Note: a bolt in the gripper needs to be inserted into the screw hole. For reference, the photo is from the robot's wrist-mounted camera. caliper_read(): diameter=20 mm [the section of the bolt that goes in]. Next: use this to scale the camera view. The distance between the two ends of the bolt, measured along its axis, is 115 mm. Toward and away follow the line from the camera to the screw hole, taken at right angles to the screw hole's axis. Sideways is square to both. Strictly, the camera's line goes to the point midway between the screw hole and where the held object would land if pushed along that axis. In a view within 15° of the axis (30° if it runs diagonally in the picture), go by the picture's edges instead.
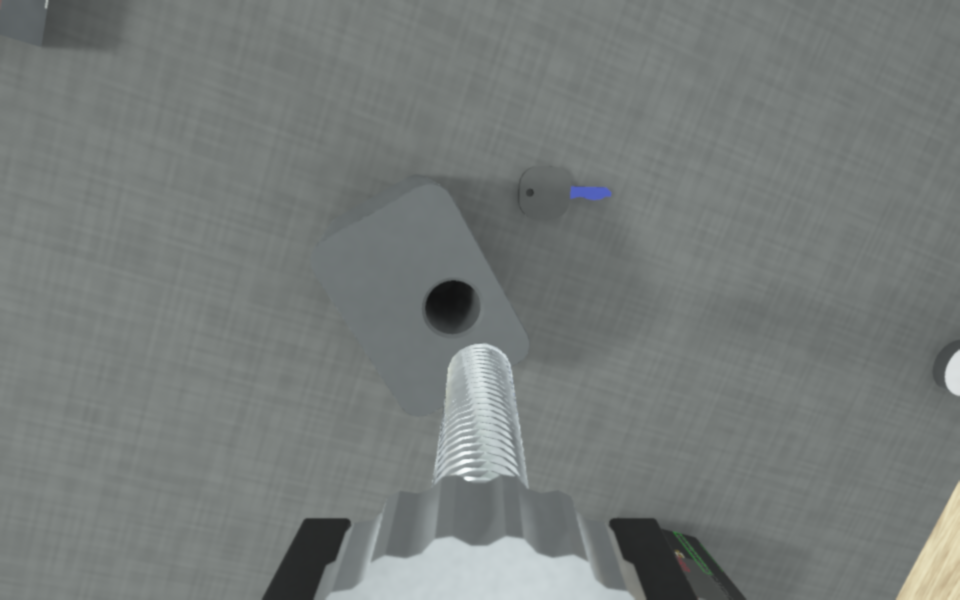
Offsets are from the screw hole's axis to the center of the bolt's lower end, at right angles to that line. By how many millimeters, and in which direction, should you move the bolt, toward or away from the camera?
10 mm toward the camera
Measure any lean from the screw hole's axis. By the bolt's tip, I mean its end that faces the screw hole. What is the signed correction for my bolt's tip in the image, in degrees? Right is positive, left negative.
-9°
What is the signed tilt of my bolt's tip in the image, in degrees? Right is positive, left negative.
9°
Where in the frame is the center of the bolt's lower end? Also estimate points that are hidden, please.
[479, 372]
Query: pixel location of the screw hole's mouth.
[453, 308]
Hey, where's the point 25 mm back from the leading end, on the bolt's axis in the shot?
[479, 405]
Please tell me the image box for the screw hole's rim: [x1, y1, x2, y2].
[425, 281, 481, 335]
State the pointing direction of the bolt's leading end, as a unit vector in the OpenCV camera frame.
[0.00, -0.24, 0.97]
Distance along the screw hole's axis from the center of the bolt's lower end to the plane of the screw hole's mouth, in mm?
43 mm
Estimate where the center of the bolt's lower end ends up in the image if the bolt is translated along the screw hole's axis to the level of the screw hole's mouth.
[461, 332]
